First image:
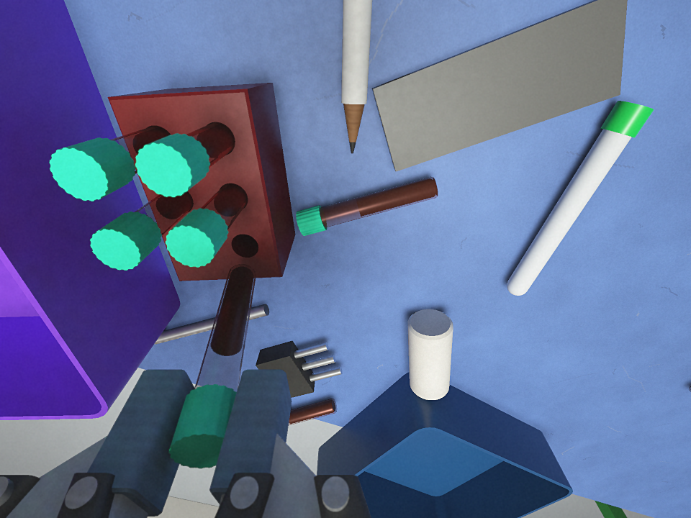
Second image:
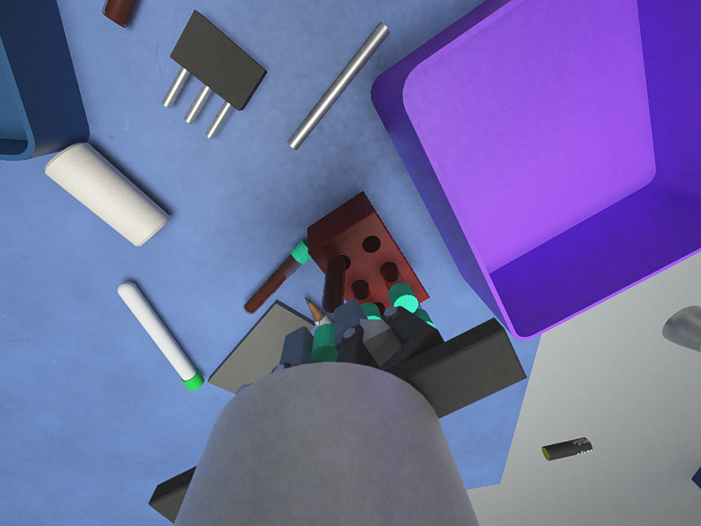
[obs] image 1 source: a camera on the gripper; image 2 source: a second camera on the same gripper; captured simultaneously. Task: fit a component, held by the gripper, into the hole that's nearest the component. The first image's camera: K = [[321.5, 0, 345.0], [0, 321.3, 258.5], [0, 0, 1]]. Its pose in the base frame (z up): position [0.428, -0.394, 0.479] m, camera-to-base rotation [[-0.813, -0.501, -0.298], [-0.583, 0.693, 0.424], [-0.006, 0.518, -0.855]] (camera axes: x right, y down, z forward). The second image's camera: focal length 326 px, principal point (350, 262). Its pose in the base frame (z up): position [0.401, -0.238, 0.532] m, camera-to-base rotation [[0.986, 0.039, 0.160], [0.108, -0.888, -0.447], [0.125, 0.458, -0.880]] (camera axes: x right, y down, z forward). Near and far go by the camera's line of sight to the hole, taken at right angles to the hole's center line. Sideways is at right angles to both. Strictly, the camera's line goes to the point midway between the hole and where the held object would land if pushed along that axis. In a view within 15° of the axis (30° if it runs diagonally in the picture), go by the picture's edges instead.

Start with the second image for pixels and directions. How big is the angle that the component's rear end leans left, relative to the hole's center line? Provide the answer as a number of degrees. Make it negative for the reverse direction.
+8
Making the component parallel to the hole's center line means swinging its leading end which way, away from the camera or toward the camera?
away
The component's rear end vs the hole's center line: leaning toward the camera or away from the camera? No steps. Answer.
away
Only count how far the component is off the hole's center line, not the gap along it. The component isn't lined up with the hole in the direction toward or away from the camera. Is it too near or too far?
Too near
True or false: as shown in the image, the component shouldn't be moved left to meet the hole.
True
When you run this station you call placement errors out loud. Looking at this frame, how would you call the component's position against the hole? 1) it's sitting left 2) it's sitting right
1
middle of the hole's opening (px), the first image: (245, 246)
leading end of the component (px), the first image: (242, 274)
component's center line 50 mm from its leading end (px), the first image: (217, 385)
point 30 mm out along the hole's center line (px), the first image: (218, 292)
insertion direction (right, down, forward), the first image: [0.01, -0.52, 0.86]
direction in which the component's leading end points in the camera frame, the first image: [-0.15, -0.51, 0.85]
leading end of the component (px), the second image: (336, 262)
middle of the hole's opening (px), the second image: (341, 263)
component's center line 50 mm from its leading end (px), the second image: (330, 326)
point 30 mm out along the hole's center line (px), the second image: (348, 291)
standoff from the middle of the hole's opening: 9.3 mm
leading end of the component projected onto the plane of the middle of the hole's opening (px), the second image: (334, 254)
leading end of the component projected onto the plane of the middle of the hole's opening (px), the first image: (249, 261)
